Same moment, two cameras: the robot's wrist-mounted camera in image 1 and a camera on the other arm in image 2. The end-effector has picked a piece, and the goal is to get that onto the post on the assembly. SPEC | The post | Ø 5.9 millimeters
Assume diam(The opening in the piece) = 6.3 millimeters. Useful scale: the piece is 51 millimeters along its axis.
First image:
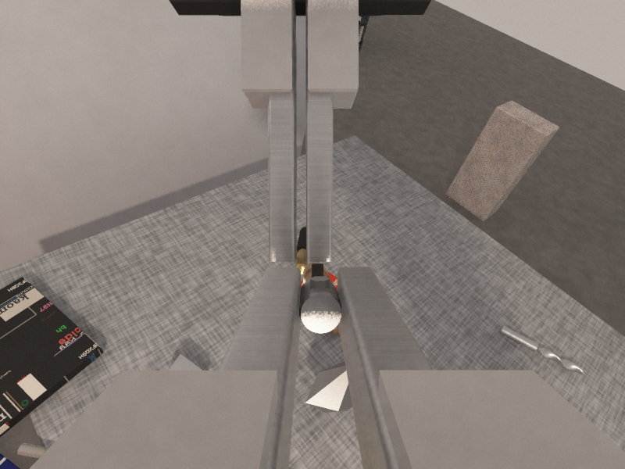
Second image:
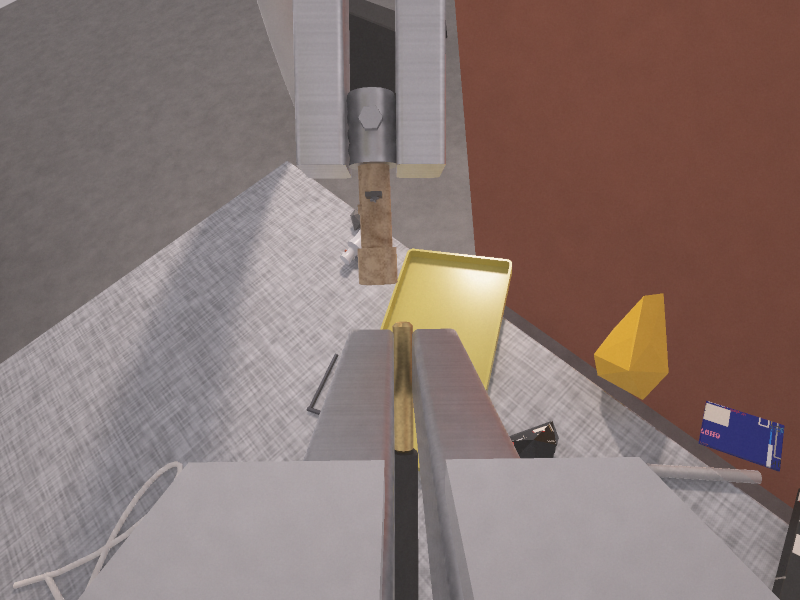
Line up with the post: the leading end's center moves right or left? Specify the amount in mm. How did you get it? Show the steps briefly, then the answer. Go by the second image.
Leading end at [378, 283], post at [402, 322]
Gap along the axis ≈ 11.0 mm
Pushed straight on, it lands at [378, 323]
Its miss has a component of 23.7 px left
Scale that way ≈ 3.55 px/mm
Offset = 23.7 / 3.55 = 6.7 mm
So: right, 6.7 mm
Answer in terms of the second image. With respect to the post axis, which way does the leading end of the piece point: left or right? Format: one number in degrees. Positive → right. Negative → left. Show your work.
Leading end at [378, 283]
50 mm back along its center line: [370, 98]
If it were straight, that would be at [376, 99]
The difference has a component of 5.4 px left
At about 3.71 px/mm, that's 5.4 / 3.71 = 1.5 mm
Its tail end leans asin(1.5 / 50) = 2° that way, so its leading end points right
So: 2
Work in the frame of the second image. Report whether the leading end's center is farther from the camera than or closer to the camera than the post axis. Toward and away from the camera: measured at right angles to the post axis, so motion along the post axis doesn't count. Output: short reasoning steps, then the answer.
The second image: leading end at [378, 283], post at [402, 322]
The first image: leading end at [315, 273], post at [300, 270]
Let g be the gap along the axis, d the offset away from the second image's camera, and s the offset to the right in the second image
s ≈ -6.7 mm
In the second image it looks 10.8 mm out along the axis: 0.99 g + 0.12 d = 10.8
In the first image it looks 0.8 mm out along the axis: 0.26 g + 0.96 d + 0.13 s = 0.8
Solving: g = 11.1 mm, d = -1.3 mm
So: closer
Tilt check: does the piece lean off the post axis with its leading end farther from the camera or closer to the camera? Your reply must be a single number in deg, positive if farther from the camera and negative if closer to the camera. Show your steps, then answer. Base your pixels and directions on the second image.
If it were straight, the piece would be seen about 88° from end-on
It's seen about 86° from end-on
Its tail end leans 88 - 86 = 2° closer to the camera, so its leading end points farther from the camera
So: 2
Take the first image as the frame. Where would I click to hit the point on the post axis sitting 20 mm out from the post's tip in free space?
[299, 282]
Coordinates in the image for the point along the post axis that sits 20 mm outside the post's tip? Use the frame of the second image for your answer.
[402, 251]
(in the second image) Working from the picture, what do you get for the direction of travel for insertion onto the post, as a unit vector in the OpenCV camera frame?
[0.01, 1.00, 0.07]
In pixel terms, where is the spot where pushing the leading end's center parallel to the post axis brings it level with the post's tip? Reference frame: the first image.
[315, 267]
